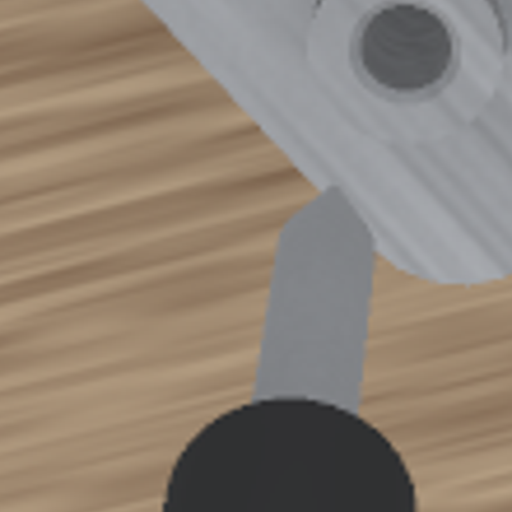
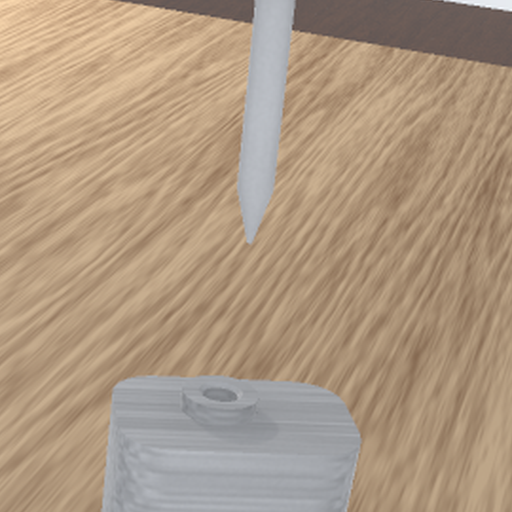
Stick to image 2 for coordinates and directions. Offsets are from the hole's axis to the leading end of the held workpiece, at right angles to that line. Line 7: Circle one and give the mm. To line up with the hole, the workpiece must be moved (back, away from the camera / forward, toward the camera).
Forward, toward the camera, 2.5 mm
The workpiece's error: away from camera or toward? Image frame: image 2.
Away from the camera.
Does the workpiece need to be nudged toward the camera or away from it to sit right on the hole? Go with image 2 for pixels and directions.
Toward it
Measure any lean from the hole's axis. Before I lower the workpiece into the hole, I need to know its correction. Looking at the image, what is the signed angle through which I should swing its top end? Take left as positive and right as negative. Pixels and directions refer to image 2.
-2°
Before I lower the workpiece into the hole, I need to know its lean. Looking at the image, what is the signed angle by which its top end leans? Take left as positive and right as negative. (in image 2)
2°
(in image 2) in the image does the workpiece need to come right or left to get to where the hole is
left
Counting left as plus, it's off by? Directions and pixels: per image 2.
-1.3 mm
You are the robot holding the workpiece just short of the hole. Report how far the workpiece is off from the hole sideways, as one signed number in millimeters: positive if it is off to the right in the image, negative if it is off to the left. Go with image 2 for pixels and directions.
+1.3 mm
